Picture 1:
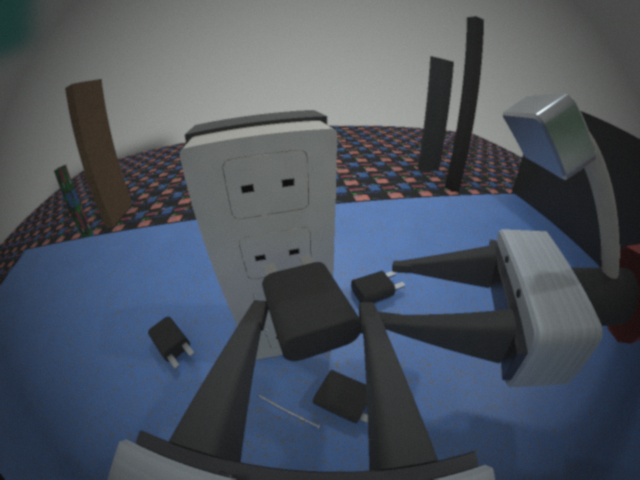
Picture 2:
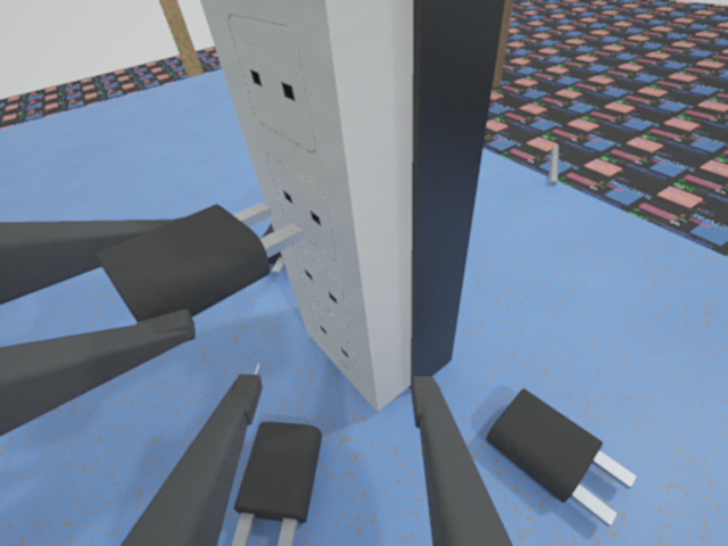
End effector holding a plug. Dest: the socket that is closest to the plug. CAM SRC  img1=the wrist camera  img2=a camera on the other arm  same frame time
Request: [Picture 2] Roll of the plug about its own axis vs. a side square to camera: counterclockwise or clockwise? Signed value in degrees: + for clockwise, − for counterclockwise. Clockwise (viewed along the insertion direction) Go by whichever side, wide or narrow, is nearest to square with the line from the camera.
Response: 35
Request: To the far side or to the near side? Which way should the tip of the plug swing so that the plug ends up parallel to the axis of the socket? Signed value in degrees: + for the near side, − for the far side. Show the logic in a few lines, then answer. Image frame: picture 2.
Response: If it were straight, the plug would be seen about 73° from end-on
It's seen about 66° from end-on
Its back end leans 73 - 66 = 7° to the near side, so its tip points to the far side
Answer: 7
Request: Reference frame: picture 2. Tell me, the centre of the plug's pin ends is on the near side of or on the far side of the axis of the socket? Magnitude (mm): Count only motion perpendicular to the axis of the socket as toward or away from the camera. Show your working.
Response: Picture 2: tip at [282, 219], socket at [301, 207]
Picture 1: tip at [287, 261], socket at [277, 254]
Let g be the gap along the axis, d the offset away from picture 2's camera, and s the offset downward in picture 2
s ≈ 0.9 mm
In picture 2 it looks 8.5 mm out along the axis: 0.94 g + 0.35 d = 8.5
In picture 1 it looks 4.9 mm across the axis (right is positive): -0.84 d + 0.54 s = 4.9
Solving: g = 11.0 mm, d = -5.3 mm
Answer: 5.3 mm to the near side
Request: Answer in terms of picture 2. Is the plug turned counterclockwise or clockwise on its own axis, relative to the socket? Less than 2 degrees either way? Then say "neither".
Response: neither
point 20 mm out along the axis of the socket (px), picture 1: [282, 276]
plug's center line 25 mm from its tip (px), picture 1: [299, 288]
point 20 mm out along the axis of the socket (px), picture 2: [258, 228]
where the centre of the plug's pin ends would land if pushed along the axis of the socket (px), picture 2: [306, 207]
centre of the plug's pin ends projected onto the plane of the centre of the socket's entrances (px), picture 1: [284, 250]
